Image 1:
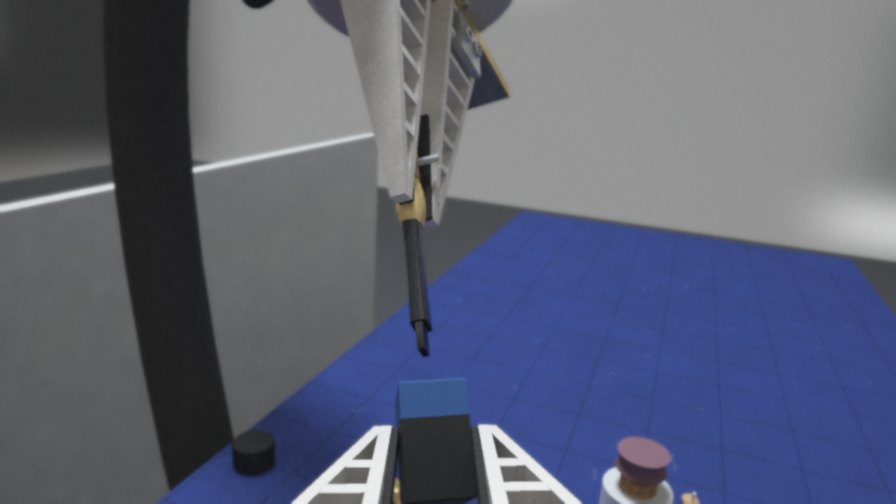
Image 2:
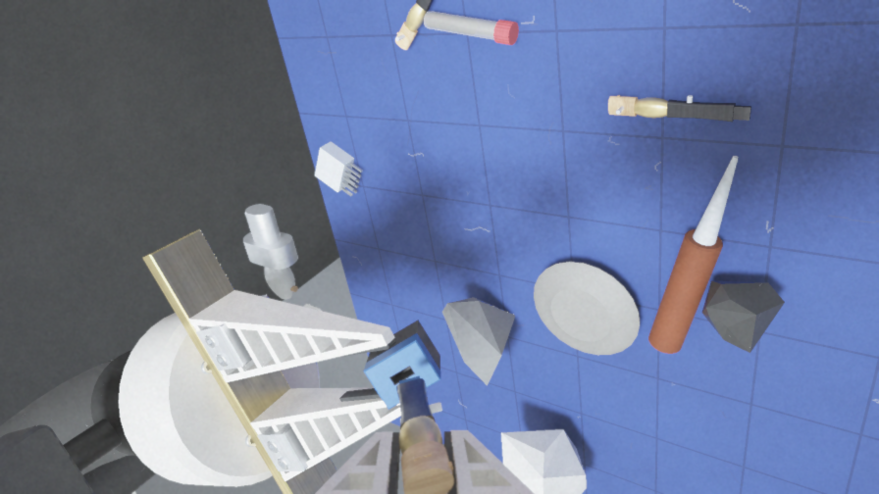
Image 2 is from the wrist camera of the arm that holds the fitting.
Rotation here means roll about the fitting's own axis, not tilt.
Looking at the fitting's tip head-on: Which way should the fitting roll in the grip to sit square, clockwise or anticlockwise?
Anticlockwise
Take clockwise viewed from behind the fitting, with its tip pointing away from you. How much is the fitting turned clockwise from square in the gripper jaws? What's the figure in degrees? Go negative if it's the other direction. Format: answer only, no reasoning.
-14
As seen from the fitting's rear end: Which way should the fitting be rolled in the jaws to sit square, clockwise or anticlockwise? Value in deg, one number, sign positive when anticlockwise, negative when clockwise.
-14
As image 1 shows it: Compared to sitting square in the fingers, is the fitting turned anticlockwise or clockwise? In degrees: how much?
Clockwise, 14°
